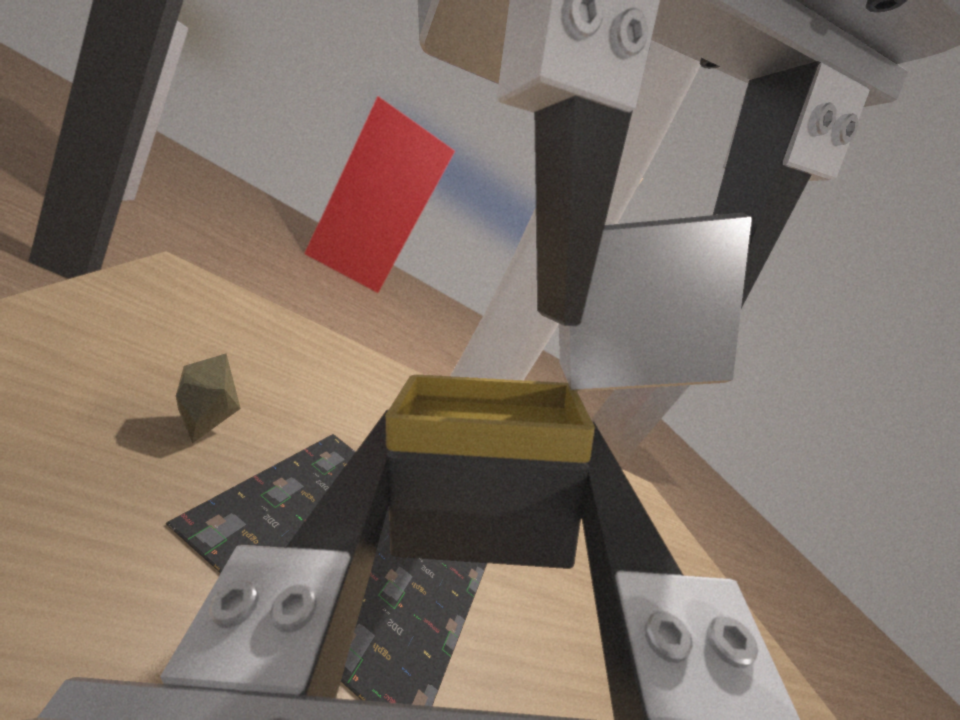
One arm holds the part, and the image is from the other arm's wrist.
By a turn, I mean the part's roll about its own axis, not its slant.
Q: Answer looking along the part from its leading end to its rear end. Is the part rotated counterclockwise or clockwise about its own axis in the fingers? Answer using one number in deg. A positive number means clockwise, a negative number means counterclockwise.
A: -27

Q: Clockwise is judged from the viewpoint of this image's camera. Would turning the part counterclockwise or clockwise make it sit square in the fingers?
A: counterclockwise
